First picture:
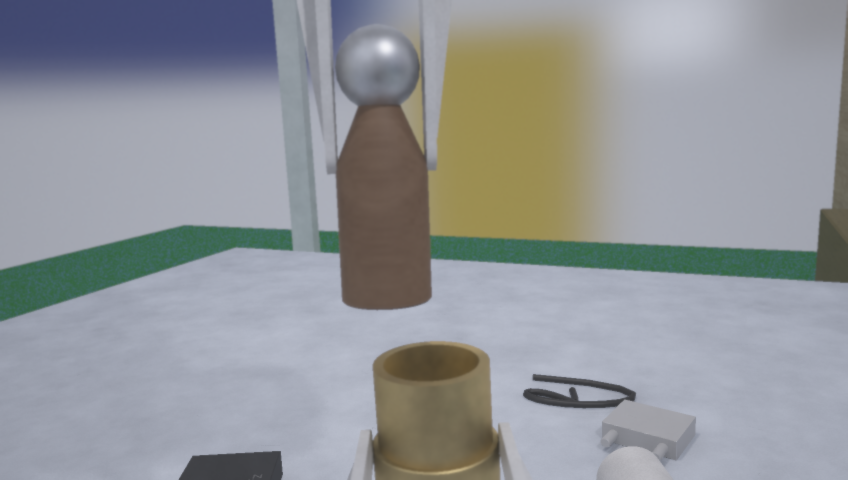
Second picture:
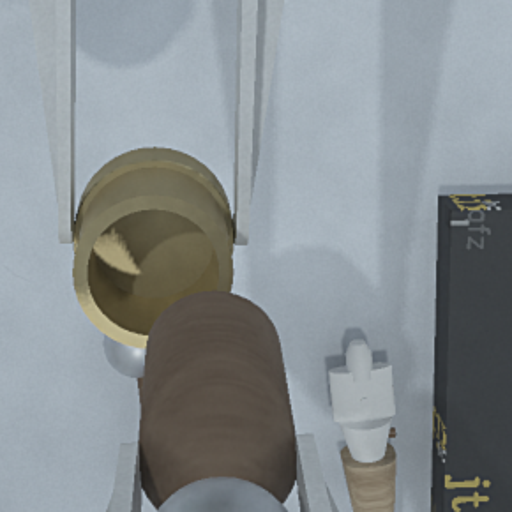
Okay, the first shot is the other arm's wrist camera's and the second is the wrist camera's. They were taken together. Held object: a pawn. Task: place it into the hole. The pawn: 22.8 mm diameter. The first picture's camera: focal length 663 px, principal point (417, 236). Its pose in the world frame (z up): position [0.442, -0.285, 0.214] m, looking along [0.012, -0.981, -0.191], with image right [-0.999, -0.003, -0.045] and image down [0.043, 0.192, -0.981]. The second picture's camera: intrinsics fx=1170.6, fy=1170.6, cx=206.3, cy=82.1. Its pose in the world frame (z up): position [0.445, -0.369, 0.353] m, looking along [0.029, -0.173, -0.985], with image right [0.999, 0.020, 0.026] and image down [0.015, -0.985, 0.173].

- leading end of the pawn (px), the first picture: (387, 299)
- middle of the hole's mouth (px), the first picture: (431, 361)
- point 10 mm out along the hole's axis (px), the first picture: (428, 322)
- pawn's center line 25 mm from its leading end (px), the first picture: (383, 201)
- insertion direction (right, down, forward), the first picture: [0.06, 0.98, 0.19]
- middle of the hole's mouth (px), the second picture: (153, 273)
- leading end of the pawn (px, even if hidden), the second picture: (213, 352)
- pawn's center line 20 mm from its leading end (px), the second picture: (215, 412)
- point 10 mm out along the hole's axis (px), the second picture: (153, 292)
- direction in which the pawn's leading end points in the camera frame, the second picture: [-0.01, -0.23, 0.97]
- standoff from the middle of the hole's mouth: 13.6 mm
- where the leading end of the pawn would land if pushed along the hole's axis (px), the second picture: (209, 322)
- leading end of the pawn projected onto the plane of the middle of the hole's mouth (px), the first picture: (390, 350)
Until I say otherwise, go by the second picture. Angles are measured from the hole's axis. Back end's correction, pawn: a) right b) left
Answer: a
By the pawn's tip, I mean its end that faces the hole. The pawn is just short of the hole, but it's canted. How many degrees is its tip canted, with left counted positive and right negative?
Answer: -2°
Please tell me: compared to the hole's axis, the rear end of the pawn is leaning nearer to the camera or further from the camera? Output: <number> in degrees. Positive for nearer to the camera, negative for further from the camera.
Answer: -3
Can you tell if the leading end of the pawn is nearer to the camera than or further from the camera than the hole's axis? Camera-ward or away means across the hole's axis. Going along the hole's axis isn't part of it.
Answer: further
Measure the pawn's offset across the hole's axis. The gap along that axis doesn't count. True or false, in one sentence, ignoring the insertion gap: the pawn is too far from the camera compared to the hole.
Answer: True, it is too far from the camera.
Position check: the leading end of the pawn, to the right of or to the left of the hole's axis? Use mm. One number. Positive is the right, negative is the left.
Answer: 9.6
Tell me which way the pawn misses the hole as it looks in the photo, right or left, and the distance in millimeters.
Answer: Right, 9.6 millimeters
